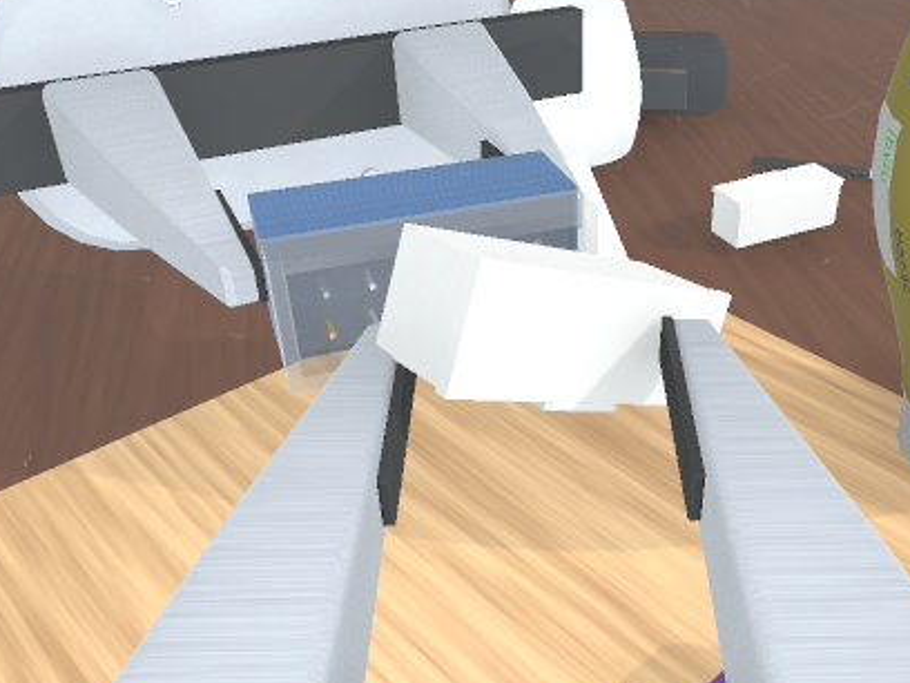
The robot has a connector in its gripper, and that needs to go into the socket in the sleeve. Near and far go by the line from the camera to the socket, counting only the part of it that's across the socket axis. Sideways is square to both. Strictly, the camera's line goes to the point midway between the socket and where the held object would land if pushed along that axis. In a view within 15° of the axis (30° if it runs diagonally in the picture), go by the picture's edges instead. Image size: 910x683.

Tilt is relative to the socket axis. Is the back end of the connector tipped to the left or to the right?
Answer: right
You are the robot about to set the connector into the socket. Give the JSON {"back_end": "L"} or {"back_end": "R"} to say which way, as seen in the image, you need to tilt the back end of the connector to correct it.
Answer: {"back_end": "L"}
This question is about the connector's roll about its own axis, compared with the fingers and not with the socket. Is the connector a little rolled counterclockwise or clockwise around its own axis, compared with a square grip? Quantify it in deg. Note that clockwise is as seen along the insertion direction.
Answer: clockwise, 21°
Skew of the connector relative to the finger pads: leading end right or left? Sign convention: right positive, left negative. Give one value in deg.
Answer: -38
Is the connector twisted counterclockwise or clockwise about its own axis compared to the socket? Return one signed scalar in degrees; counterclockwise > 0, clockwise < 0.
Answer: -24
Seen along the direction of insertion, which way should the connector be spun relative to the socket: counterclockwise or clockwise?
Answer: It should be spun counterclockwise.
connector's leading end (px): (518, 300)
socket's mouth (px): (445, 300)
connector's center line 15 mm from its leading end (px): (597, 339)
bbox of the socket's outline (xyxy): [285, 224, 585, 377]
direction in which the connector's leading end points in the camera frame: [-0.62, -0.37, 0.69]
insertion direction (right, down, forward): [-0.32, -0.52, 0.79]
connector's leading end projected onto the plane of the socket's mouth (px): (497, 270)
